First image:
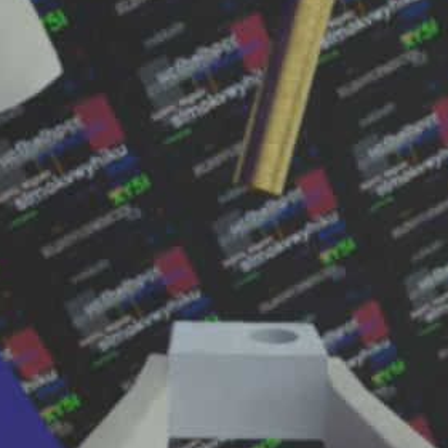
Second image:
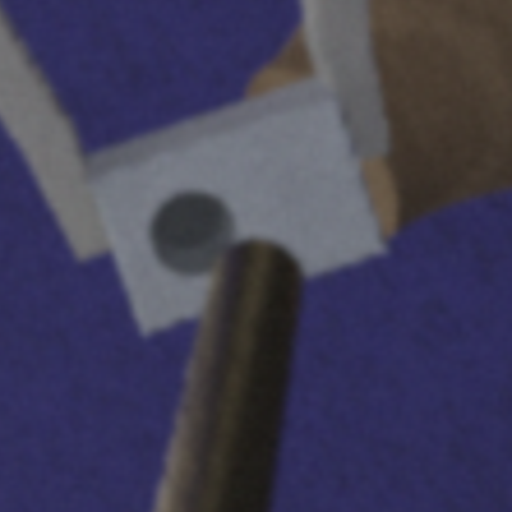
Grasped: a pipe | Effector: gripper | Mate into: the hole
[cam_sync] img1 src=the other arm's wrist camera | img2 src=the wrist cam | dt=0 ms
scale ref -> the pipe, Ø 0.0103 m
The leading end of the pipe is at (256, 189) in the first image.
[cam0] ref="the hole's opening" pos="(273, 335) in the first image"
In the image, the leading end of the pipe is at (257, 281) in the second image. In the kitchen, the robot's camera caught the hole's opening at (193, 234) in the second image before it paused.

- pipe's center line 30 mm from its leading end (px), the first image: (294, 48)
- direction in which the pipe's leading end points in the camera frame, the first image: [-0.26, 0.97, 0.03]
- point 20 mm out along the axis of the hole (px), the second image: (206, 267)
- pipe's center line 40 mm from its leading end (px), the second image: (221, 470)
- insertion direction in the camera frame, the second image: [-0.03, -0.25, 0.97]
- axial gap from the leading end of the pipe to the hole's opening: 31 mm
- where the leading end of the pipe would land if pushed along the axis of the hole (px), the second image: (230, 227)
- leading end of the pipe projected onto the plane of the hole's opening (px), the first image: (251, 334)

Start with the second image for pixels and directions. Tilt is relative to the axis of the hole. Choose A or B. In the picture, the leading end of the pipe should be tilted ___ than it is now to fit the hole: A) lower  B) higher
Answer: A

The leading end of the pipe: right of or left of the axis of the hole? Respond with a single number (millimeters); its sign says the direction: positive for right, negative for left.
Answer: 5

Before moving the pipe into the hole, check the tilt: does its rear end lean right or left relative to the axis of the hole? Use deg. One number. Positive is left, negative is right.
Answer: 10

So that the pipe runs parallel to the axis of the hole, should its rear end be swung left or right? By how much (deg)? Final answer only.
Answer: right, 10 degrees
